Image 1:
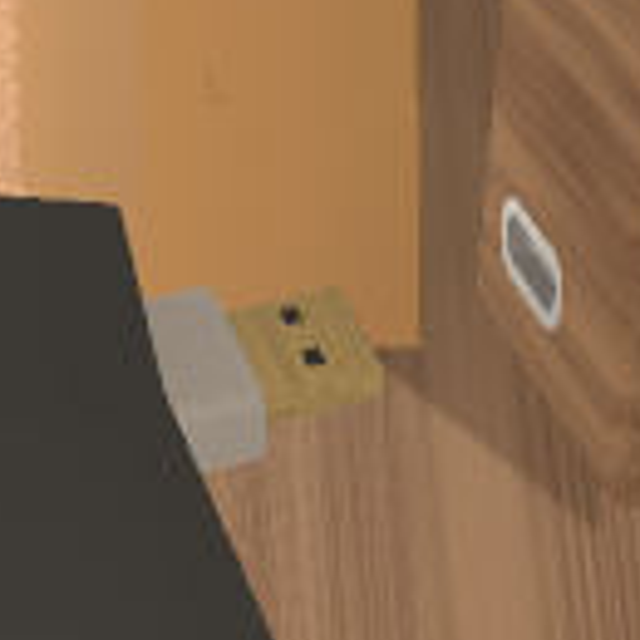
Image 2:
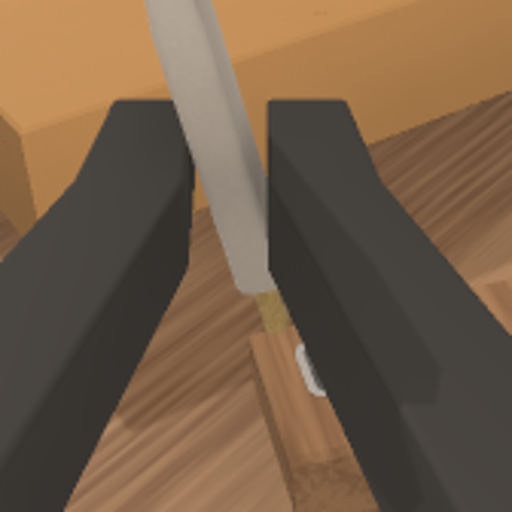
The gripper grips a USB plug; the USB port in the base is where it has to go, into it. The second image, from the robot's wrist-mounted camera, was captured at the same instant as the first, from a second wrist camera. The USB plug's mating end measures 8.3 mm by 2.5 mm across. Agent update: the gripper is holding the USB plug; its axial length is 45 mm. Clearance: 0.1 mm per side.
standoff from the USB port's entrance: 9.2 mm
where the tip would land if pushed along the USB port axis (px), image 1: [525, 334]
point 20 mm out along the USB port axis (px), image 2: [304, 213]
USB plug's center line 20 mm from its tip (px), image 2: [230, 164]
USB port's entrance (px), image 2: [321, 367]
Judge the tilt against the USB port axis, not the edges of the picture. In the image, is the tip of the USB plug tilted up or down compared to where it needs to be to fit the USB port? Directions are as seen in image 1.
up
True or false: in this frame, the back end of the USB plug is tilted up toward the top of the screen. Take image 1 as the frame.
False
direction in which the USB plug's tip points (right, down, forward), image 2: [0.24, 0.82, 0.52]
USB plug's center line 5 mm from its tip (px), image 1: [273, 360]
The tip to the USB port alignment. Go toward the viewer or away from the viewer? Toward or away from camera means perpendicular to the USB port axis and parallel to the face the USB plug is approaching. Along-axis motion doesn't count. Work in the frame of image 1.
toward
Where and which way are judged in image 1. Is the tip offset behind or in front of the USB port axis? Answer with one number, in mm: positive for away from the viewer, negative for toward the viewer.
1.7
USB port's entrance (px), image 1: [530, 262]
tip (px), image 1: [360, 340]
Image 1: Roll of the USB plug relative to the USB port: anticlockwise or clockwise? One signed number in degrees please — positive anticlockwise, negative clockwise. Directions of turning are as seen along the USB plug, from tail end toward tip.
-11
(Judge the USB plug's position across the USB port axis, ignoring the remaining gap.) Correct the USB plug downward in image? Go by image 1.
No
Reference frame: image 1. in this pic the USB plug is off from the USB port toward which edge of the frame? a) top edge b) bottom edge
b
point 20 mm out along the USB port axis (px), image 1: [167, 273]
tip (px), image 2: [276, 308]
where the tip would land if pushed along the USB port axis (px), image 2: [285, 377]
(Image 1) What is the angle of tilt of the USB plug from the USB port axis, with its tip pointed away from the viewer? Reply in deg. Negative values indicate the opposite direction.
1
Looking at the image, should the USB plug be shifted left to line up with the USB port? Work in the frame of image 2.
No
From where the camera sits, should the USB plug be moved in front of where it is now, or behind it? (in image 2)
behind
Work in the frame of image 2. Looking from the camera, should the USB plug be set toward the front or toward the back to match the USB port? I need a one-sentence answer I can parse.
It should be set toward the back.
